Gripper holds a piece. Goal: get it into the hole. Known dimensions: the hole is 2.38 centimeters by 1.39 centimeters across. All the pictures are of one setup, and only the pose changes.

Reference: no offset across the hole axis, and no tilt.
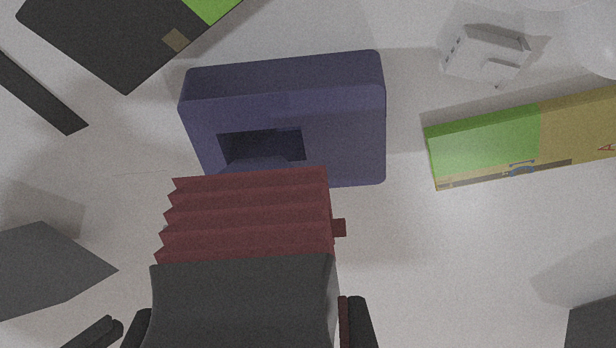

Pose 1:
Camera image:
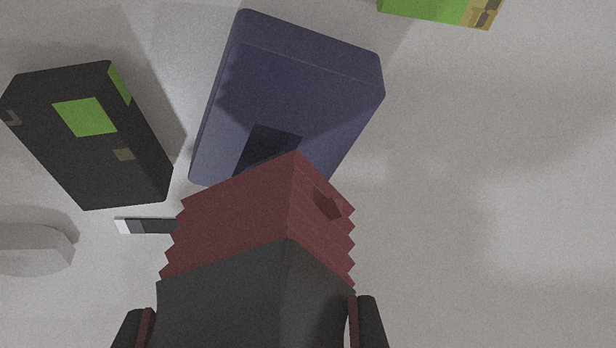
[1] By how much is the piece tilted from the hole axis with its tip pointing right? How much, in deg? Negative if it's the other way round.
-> 4

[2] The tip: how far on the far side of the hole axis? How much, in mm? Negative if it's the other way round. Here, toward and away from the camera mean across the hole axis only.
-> -3.0

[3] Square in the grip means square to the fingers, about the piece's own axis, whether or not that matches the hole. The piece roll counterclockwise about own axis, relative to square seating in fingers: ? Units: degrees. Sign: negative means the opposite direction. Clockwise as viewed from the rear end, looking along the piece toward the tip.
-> 28
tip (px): (273, 166)

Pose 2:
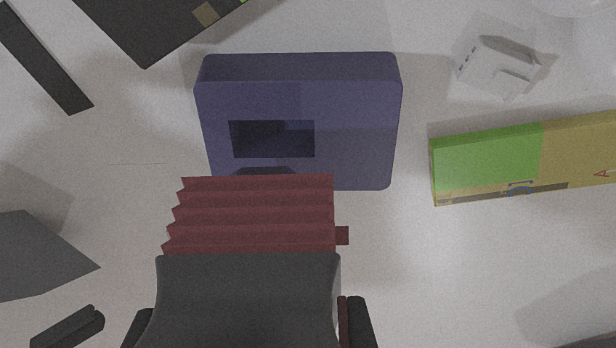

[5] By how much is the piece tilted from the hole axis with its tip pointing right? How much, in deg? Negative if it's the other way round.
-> 0

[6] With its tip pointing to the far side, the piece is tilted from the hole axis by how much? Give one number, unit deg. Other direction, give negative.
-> 0

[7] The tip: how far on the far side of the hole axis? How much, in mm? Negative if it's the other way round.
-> 7.1

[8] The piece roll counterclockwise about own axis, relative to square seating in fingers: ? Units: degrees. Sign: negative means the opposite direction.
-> -4
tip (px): (266, 175)

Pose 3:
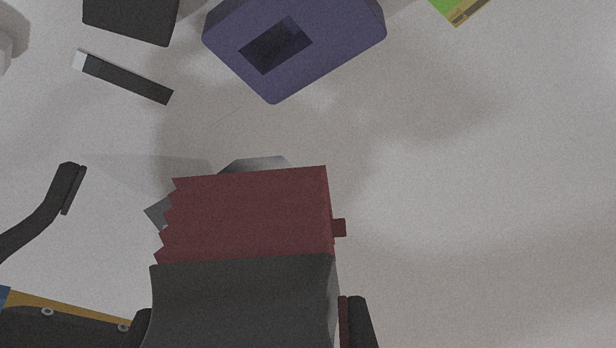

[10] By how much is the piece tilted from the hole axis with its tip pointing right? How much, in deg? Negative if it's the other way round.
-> 0

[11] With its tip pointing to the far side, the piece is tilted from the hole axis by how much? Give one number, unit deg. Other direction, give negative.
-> 0

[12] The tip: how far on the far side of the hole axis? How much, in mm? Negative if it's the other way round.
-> -1.6

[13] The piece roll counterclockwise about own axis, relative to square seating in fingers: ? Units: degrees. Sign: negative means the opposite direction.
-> 0
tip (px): (261, 165)

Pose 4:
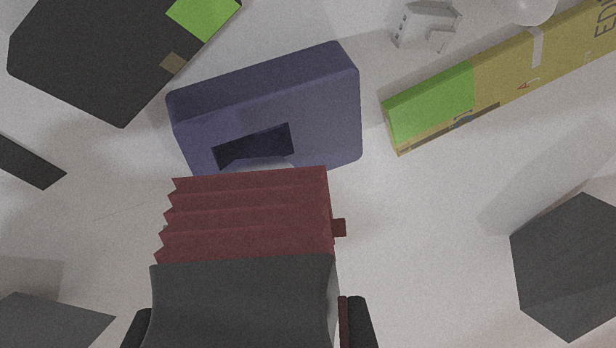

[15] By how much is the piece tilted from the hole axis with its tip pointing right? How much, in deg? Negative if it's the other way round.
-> 19

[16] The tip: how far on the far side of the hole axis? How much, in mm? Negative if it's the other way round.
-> -6.2

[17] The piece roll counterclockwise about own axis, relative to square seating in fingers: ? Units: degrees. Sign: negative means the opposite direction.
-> 0
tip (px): (261, 165)

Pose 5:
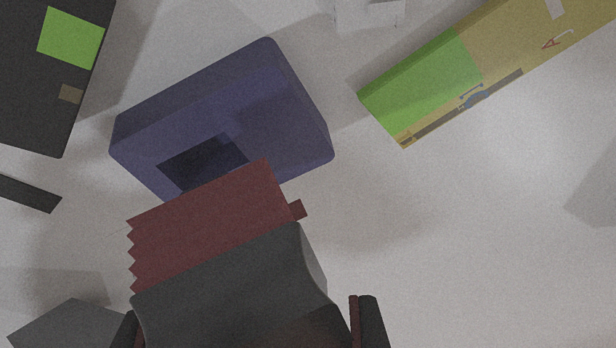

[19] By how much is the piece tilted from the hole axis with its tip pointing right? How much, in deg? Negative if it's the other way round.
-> -9

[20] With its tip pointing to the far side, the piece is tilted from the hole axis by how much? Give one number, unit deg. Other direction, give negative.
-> 7

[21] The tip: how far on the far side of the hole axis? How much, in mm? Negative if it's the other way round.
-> 1.1

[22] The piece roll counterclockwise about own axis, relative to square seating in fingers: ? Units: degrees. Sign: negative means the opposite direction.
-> 10
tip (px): (209, 189)

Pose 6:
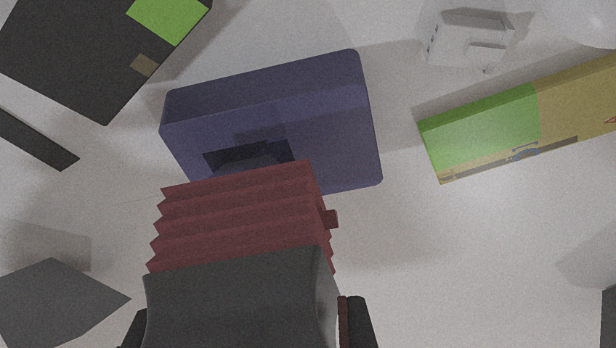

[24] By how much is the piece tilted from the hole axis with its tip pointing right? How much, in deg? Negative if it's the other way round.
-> 0

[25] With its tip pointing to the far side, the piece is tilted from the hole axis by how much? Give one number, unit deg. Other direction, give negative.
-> 0

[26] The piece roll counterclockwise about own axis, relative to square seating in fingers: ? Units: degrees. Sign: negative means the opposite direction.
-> 6
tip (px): (250, 167)

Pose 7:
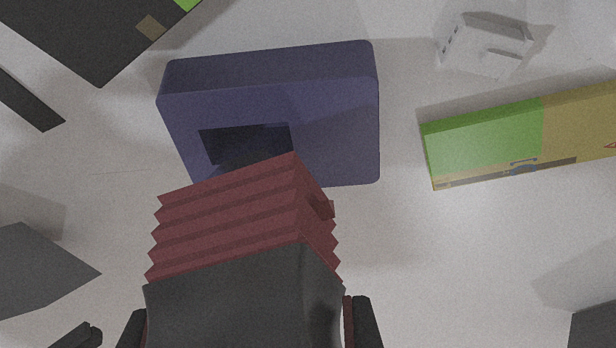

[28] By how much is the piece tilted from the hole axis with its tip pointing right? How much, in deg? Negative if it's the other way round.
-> -4

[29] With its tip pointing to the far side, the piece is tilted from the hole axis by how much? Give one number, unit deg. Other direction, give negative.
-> -2

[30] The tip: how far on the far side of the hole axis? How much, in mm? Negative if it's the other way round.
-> 4.7

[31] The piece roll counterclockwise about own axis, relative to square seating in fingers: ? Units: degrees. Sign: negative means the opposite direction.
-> 16
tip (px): (249, 162)
